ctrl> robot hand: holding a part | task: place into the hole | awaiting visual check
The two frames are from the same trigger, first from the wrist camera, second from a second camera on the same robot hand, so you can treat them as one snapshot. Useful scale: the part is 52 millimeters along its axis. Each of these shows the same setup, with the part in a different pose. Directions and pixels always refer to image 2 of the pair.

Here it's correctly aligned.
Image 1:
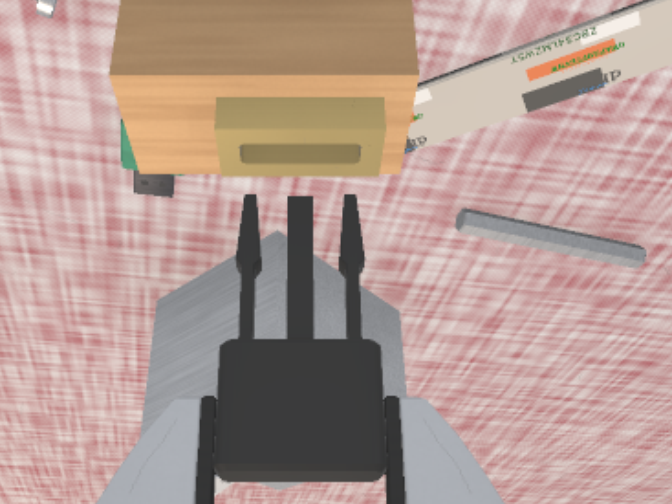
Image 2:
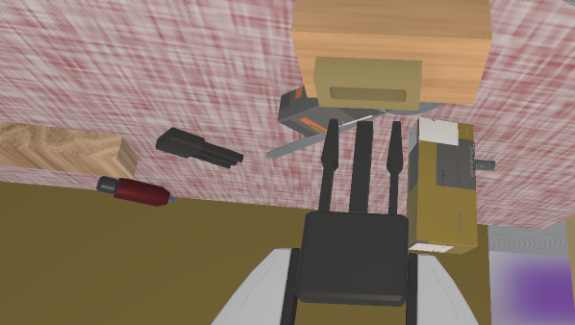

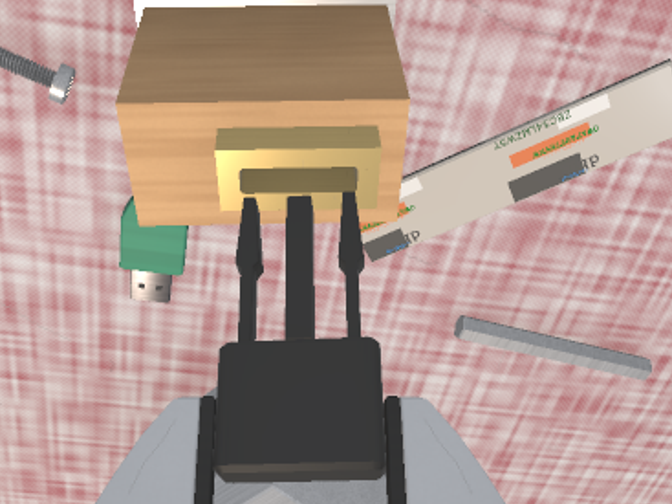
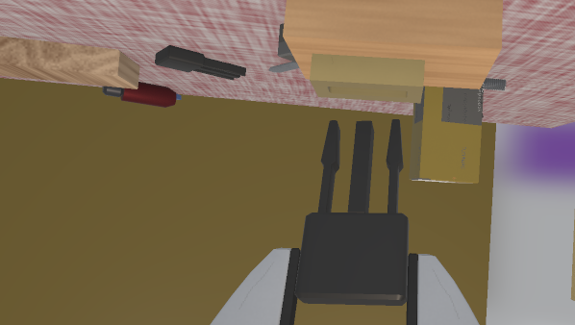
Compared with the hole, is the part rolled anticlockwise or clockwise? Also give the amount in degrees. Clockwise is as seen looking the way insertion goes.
Anticlockwise, 6°
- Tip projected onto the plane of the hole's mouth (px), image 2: (367, 94)
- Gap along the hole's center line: 10 mm

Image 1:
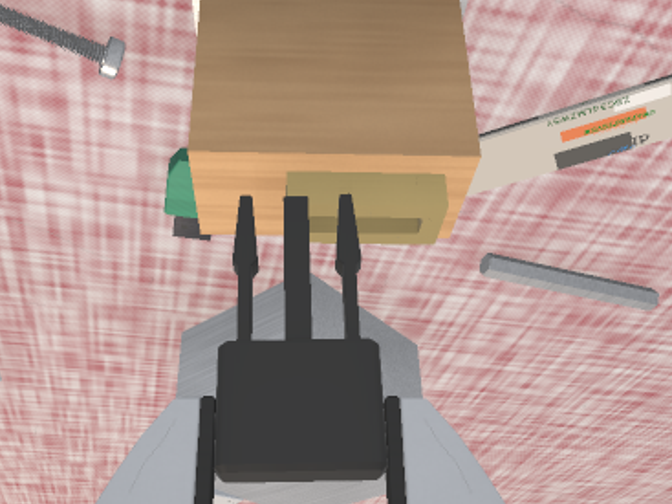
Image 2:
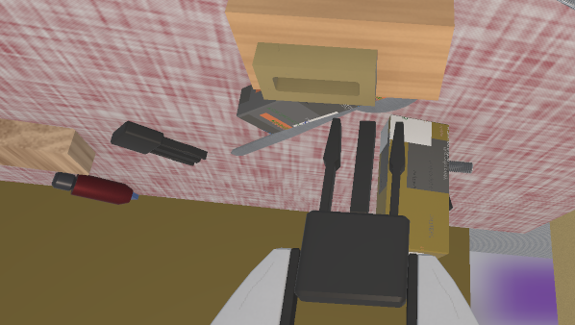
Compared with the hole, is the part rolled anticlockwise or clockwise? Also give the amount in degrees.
Anticlockwise, 2°
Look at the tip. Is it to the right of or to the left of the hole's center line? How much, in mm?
Right, 16 mm
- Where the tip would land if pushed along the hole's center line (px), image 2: (369, 116)
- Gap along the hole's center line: 3 mm

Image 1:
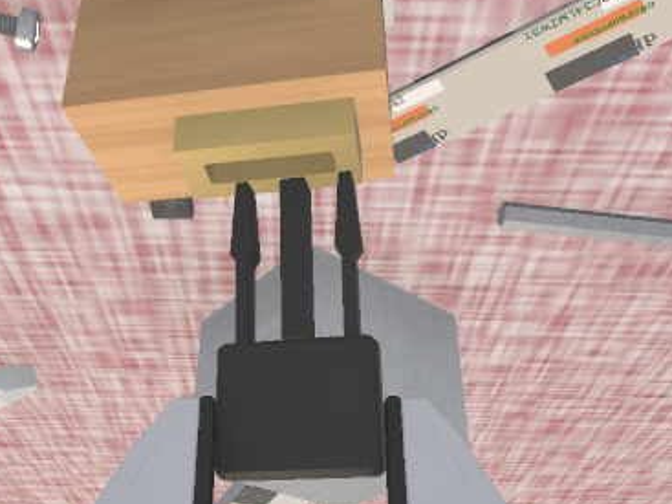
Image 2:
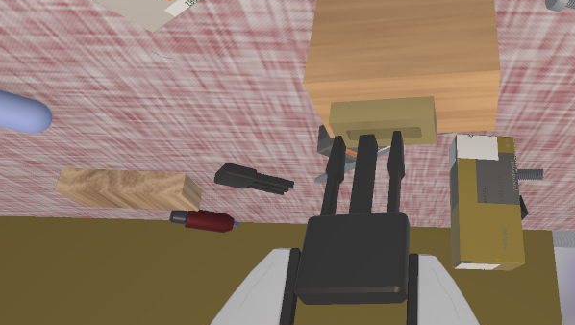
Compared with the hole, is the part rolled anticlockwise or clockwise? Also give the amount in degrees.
Anticlockwise, 2°
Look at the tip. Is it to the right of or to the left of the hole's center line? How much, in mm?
Left, 5 mm
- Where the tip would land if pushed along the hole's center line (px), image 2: (369, 132)
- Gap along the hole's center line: 3 mm

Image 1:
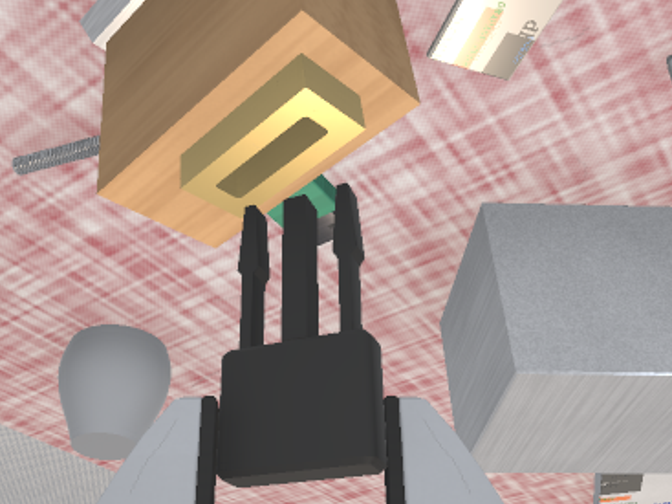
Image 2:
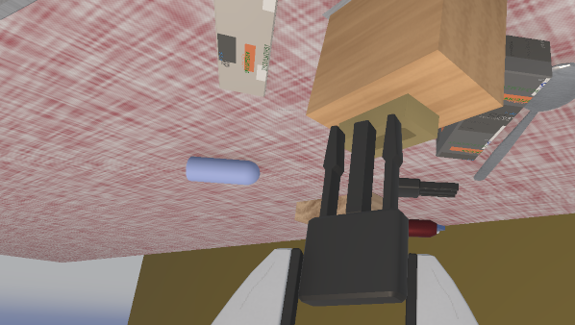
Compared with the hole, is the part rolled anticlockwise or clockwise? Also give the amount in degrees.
Clockwise, 22°
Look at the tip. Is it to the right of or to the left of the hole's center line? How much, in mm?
Left, 6 mm
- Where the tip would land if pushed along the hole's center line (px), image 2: (366, 121)
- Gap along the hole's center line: 1 mm
